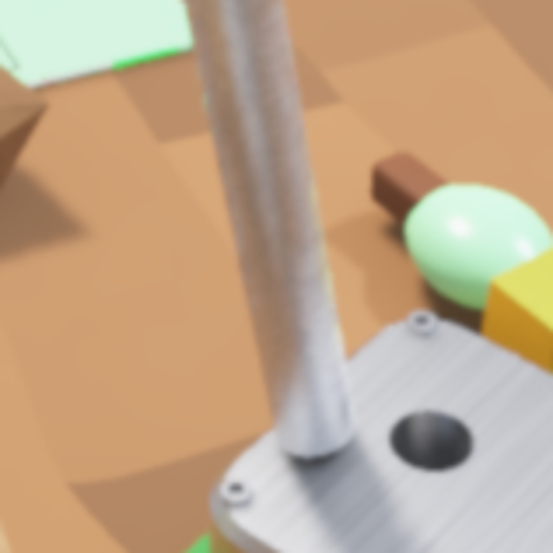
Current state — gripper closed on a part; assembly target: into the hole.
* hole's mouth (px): (431, 440)
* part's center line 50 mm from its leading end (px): (252, 101)
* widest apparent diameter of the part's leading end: 81 px
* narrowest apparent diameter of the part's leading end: 53 px
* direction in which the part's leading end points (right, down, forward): [0.13, 0.68, 0.72]
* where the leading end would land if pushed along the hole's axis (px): (314, 435)
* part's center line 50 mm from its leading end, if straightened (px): (337, 117)
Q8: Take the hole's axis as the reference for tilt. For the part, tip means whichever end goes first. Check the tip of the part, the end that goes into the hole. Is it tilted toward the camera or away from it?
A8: Toward the camera
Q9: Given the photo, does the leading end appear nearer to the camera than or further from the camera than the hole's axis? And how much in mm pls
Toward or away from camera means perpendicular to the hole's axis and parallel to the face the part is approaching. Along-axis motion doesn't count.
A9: nearer, 1.3 mm
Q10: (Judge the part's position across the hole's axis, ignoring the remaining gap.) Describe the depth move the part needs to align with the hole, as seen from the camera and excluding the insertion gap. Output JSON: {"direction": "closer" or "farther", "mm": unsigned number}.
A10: {"direction": "farther", "mm": 1.3}
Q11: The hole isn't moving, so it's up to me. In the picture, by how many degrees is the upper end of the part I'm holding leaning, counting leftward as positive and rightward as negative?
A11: 12°
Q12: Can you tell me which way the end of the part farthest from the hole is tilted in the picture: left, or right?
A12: Left
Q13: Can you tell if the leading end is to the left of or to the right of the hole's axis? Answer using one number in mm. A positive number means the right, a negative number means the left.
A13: -15.8
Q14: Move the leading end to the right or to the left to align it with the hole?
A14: right
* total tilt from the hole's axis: 12 deg
